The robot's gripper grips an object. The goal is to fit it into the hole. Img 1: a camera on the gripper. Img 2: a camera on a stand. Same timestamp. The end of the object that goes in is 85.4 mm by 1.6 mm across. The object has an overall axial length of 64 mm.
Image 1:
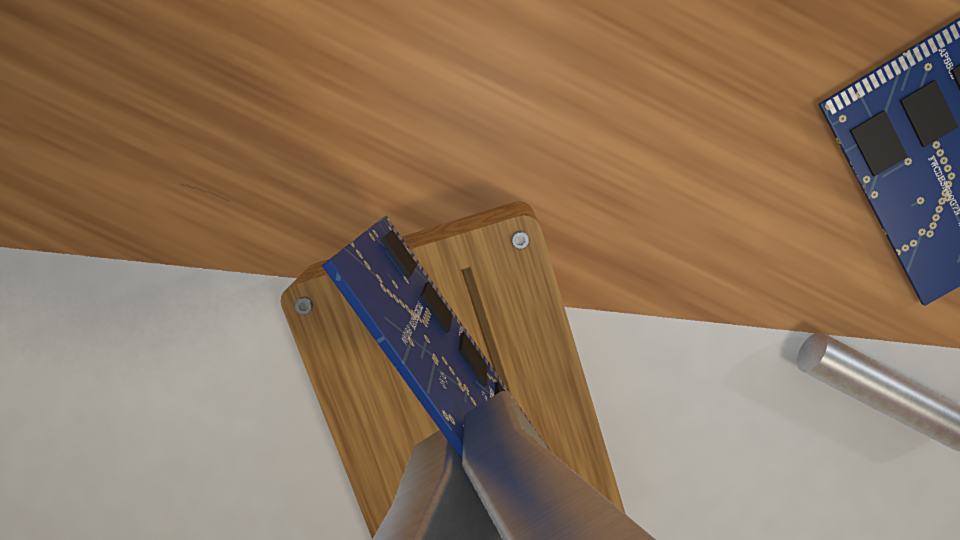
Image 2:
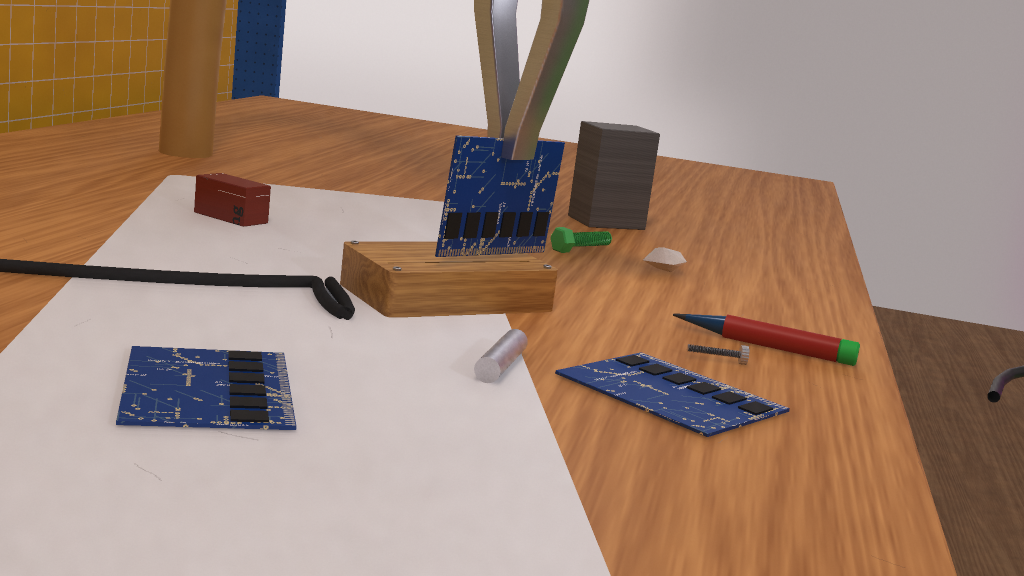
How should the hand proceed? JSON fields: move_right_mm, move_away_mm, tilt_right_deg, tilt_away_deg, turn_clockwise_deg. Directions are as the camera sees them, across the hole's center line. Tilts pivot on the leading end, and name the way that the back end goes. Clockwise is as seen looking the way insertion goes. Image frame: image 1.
{"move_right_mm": 6.7, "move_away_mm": 19.1, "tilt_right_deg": 0, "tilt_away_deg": 3, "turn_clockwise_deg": 17}
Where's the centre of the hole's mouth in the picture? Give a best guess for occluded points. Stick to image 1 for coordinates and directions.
[516, 426]
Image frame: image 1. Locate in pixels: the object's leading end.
[485, 362]
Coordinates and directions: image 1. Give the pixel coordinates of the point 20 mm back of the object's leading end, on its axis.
[485, 390]
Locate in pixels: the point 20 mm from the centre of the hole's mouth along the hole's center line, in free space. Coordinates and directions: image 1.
[520, 466]
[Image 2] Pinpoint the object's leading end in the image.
[492, 254]
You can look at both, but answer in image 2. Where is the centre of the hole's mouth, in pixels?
[460, 261]
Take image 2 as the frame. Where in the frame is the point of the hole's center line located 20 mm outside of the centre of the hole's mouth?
[464, 225]
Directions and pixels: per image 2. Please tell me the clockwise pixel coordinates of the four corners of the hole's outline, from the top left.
[389, 262], [525, 260], [527, 261], [391, 263]
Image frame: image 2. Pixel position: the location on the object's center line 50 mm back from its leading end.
[508, 164]
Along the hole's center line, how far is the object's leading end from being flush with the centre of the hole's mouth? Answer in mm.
3.5 mm
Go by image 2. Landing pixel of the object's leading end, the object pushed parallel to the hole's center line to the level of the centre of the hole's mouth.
[491, 260]
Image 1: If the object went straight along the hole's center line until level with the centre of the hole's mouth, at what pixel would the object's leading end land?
[485, 357]
